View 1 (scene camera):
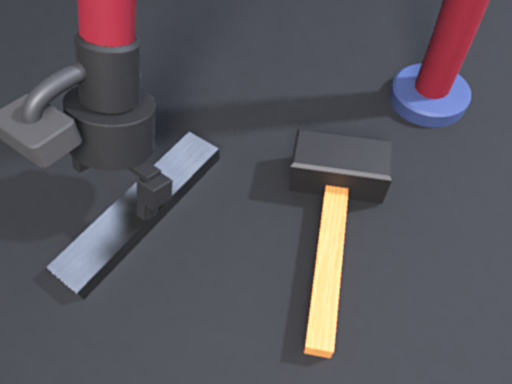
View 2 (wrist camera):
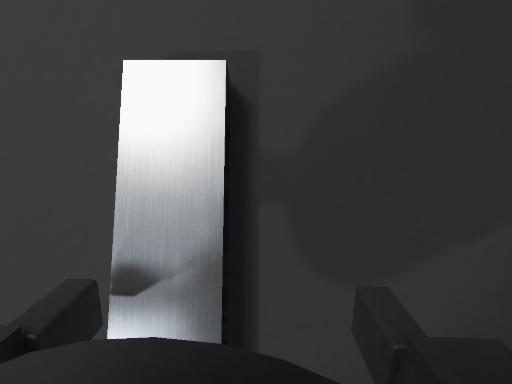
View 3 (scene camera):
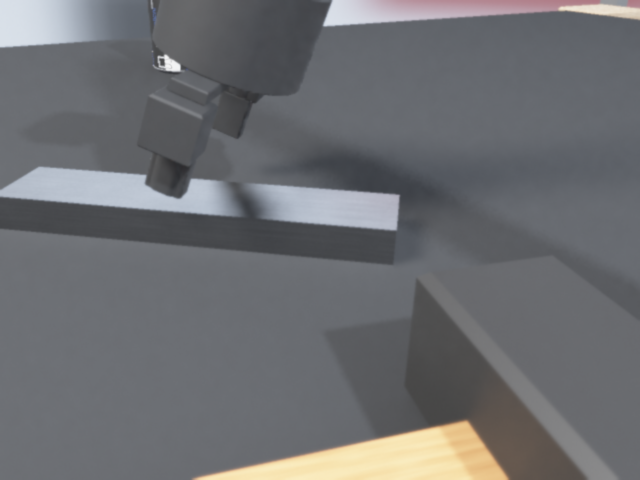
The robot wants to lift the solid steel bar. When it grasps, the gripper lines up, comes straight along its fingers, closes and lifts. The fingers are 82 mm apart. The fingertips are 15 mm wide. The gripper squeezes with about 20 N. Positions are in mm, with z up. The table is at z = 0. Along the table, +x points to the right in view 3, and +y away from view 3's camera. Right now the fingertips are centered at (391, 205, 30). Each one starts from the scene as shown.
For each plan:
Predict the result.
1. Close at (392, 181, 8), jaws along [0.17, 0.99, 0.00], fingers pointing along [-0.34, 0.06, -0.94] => It's held firmly, and lifts cleanly.
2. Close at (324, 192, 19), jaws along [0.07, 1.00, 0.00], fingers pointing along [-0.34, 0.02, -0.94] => It slips out of the fingers as they lift.
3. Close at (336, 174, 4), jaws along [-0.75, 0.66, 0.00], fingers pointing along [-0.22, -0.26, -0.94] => A finger hits the solid steel bar on the way in.
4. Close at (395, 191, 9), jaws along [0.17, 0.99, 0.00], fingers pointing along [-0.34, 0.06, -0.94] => It's held firmly, and lifts cleanly.
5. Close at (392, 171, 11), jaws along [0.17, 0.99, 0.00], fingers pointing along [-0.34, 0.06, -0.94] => It's held firmly, and lifts cleanly.
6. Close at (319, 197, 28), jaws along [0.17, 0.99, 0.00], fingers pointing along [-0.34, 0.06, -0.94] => The fingers miss it, and close on air.
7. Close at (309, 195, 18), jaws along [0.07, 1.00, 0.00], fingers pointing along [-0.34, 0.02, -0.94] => It slips out of the fingers as they lift.
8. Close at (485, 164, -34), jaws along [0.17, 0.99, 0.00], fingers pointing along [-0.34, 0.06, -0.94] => A finger hits the table on the way in.
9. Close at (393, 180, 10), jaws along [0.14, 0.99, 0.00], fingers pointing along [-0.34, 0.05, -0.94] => It's held firmly, and lifts cleanly.
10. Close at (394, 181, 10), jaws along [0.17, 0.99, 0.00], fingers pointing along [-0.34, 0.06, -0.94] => It's held firmly, and lifts cleanly.
